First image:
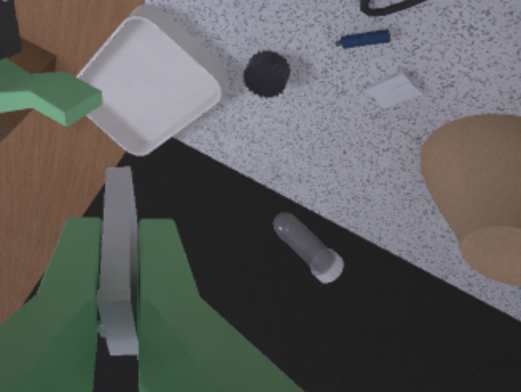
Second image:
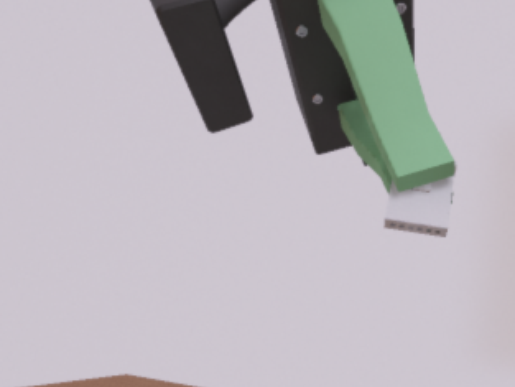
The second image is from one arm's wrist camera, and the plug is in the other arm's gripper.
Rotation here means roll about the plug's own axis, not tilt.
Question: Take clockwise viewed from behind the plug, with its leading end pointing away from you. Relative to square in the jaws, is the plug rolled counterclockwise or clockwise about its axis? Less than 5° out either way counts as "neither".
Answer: Counterclockwise
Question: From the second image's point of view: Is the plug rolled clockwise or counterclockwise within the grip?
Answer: Clockwise
